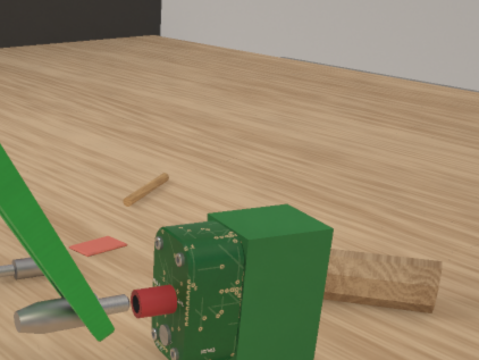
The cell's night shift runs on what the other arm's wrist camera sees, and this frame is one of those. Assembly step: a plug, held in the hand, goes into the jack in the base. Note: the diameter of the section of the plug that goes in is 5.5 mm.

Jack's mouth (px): (136, 304)
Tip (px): (127, 302)
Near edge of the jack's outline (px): (139, 303)
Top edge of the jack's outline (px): (134, 294)
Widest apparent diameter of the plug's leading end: 12 px
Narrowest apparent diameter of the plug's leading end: 5 px
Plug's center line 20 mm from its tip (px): (67, 313)
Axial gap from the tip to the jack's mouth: 3 mm
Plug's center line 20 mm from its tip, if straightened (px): (66, 311)
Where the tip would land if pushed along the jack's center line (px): (136, 301)

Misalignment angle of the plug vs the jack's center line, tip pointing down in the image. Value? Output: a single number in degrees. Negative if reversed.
-1

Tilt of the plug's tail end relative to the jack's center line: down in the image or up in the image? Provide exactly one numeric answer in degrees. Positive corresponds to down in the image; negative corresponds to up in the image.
1

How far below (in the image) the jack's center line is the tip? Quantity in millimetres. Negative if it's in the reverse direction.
-1

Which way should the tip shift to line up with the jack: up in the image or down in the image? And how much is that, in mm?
1 mm down
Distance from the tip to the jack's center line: 1 mm
